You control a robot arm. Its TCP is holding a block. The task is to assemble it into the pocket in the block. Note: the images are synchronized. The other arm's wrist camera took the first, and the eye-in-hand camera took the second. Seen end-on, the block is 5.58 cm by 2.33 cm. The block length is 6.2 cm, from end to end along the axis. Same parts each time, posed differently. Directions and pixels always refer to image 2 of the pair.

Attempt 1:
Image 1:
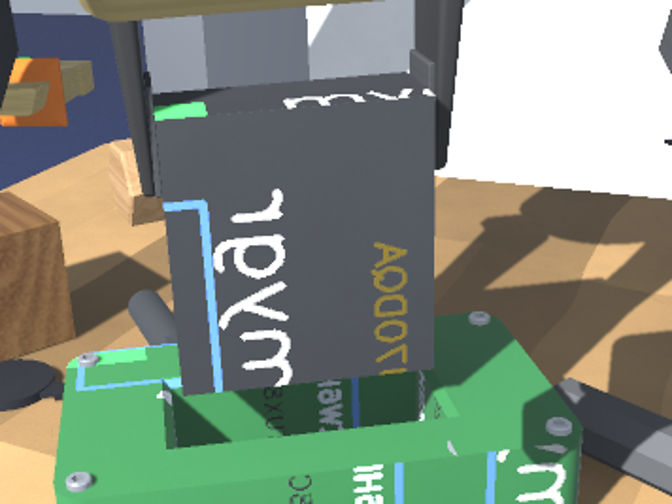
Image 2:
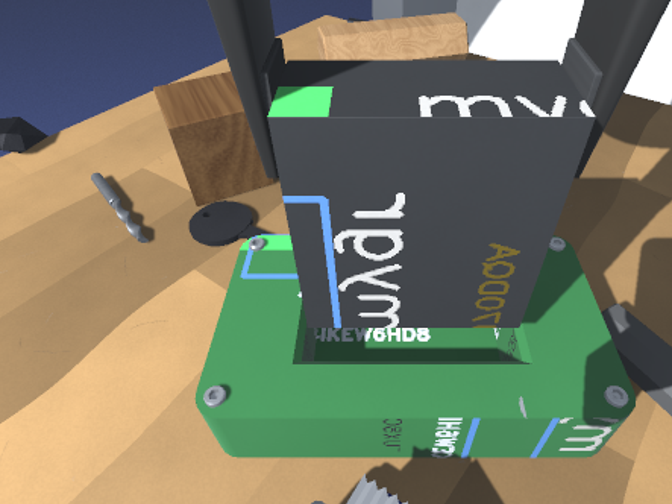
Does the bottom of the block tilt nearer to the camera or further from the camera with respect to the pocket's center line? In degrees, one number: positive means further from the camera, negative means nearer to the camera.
0
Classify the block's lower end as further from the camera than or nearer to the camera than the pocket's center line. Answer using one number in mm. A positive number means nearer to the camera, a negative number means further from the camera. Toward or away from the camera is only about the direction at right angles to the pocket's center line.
0
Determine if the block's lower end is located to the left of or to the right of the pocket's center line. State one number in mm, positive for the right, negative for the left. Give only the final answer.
0
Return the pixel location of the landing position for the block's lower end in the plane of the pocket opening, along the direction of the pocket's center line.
[409, 314]

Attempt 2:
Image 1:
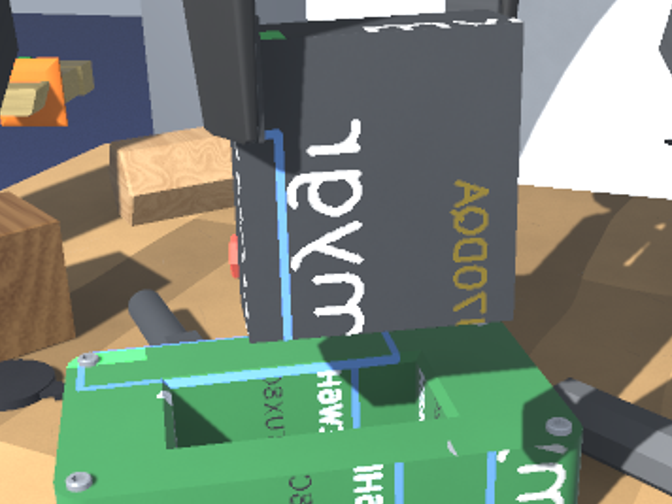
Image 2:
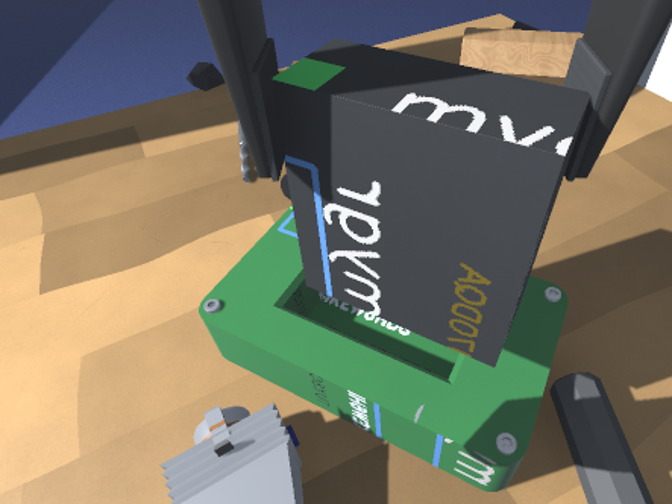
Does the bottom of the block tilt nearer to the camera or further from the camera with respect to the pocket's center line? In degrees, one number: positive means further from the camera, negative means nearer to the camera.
-2
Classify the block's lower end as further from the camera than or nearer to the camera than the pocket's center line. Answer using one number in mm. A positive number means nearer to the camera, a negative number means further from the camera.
14
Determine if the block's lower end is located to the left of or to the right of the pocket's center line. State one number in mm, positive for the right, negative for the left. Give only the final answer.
10
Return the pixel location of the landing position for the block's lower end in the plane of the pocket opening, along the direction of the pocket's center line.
[410, 338]

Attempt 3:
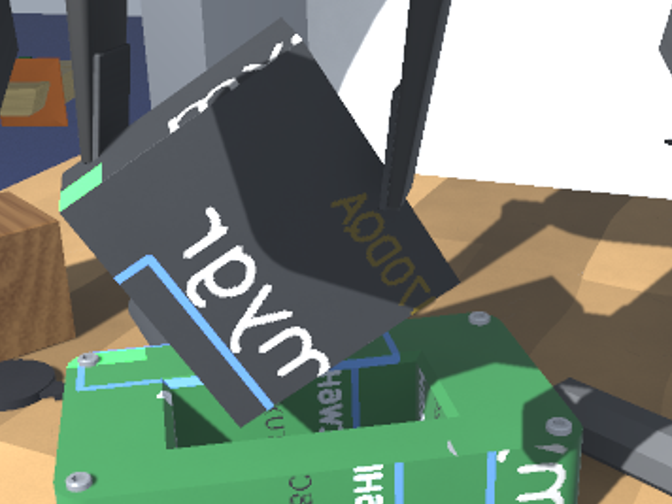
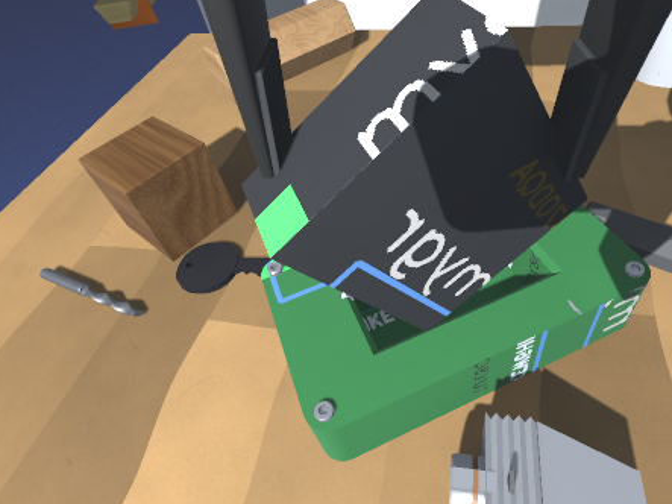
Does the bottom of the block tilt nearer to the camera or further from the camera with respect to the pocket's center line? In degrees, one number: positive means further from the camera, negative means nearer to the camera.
19
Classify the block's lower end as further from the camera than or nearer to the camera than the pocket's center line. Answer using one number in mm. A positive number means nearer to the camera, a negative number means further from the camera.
2
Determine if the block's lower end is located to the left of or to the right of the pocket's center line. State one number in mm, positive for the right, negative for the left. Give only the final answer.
10
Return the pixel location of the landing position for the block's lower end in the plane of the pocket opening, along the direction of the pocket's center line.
[477, 281]

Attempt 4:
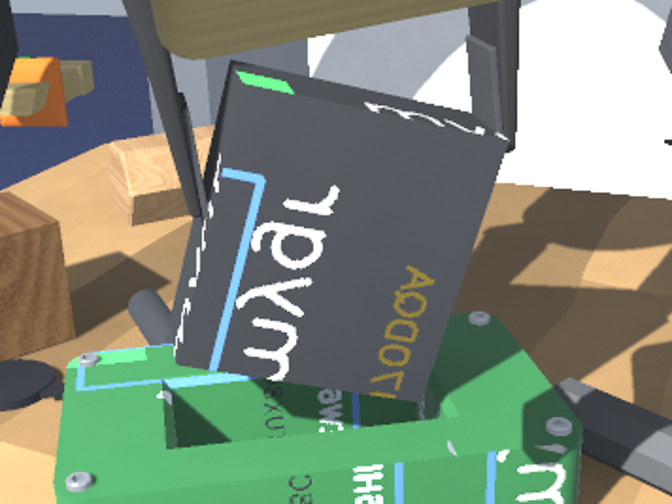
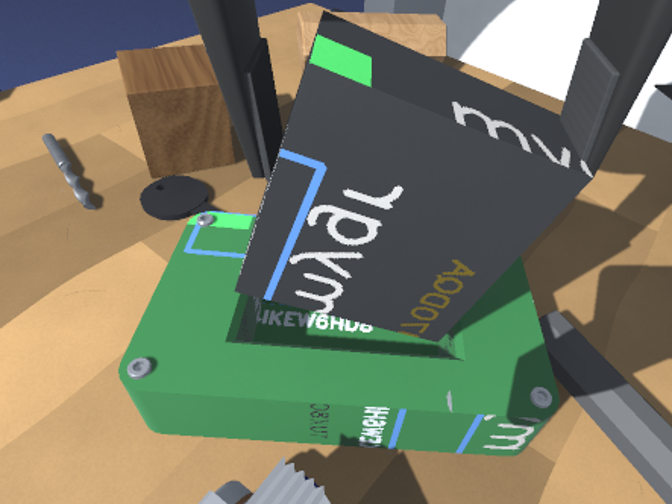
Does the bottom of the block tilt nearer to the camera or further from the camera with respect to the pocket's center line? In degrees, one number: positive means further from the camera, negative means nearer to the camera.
0
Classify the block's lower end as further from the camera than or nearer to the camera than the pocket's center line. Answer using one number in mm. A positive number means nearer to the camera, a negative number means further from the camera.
2
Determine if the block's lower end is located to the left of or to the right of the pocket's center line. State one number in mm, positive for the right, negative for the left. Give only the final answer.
-2
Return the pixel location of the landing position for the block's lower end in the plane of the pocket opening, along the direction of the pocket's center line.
[343, 307]
